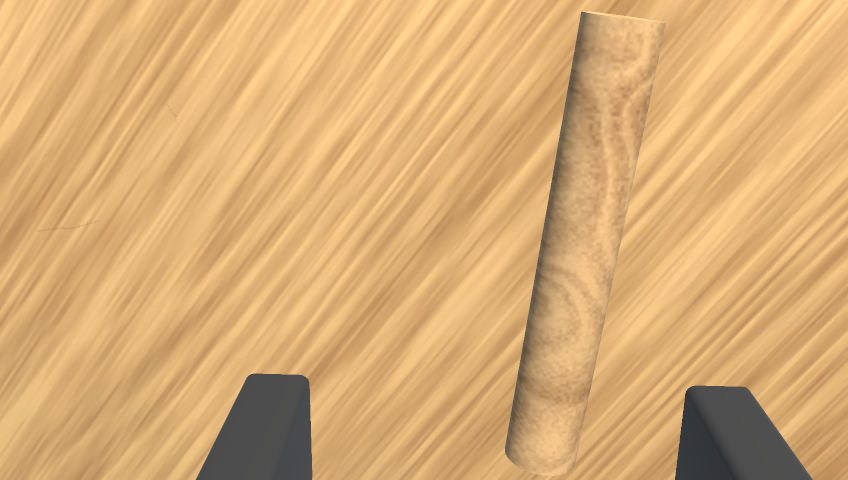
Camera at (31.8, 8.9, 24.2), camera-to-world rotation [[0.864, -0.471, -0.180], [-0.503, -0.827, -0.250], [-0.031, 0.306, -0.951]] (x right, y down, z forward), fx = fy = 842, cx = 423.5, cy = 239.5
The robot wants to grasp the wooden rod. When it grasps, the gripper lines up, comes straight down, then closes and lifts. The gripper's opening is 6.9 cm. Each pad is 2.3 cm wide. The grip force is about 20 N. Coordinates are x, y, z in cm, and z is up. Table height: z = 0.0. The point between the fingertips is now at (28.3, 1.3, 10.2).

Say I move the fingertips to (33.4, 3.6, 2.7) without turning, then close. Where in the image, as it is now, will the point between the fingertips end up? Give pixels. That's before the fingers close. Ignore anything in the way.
(610, 123)

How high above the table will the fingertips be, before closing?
2.7 cm

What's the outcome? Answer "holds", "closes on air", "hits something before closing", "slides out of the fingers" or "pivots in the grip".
closes on air

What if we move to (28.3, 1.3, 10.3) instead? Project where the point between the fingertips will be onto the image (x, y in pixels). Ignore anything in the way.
(494, 436)

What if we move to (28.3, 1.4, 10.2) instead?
(490, 428)

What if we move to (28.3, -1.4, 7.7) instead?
(545, 466)

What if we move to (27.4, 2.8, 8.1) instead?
(416, 346)

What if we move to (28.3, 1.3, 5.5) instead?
(484, 331)
